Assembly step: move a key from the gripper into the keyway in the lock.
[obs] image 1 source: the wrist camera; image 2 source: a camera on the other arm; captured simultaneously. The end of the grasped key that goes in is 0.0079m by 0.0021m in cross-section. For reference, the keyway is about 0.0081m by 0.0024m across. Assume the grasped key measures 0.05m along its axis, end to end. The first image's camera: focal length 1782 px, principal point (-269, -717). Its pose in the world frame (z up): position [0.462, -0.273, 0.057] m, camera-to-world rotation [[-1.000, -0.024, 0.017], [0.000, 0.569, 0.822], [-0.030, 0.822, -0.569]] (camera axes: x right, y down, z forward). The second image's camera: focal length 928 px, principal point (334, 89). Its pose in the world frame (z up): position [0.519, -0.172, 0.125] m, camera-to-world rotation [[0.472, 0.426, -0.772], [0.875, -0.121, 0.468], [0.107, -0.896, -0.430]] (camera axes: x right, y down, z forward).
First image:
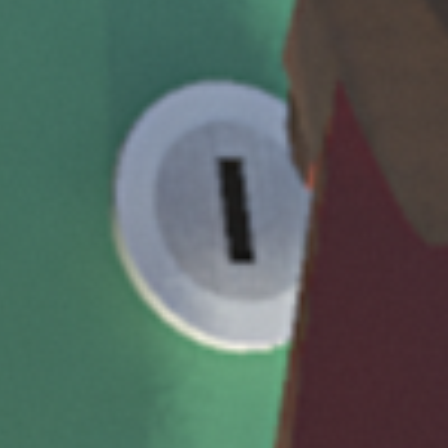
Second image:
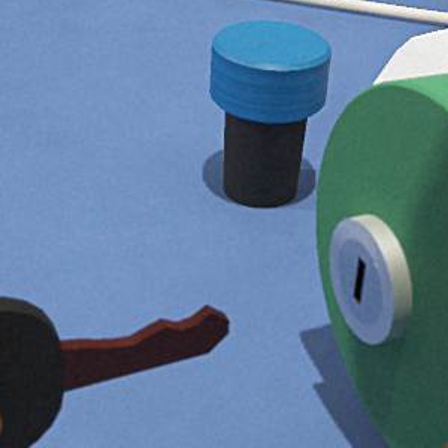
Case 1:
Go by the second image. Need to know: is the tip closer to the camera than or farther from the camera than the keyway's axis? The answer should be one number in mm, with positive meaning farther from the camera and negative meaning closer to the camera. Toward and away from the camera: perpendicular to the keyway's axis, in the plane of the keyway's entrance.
0.9

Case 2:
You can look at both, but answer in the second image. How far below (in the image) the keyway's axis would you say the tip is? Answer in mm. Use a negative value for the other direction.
1.2

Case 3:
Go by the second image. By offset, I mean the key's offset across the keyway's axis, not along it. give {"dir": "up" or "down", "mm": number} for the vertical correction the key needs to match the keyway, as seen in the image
{"dir": "up", "mm": 1.2}

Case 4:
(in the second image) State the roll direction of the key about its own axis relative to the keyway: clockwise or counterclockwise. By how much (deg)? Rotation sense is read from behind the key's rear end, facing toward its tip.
counterclockwise, 2°
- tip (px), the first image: (301, 144)
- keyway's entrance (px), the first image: (235, 209)
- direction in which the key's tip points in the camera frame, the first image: [0.00, 0.57, 0.82]
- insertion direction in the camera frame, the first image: [0.00, 0.57, 0.82]
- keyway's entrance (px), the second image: (359, 281)
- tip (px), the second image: (226, 323)
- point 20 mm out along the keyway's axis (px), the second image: (244, 310)
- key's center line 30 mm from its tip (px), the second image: (18, 376)
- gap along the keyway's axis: 22.9 mm
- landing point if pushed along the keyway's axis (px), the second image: (359, 289)
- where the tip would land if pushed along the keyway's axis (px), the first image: (231, 190)
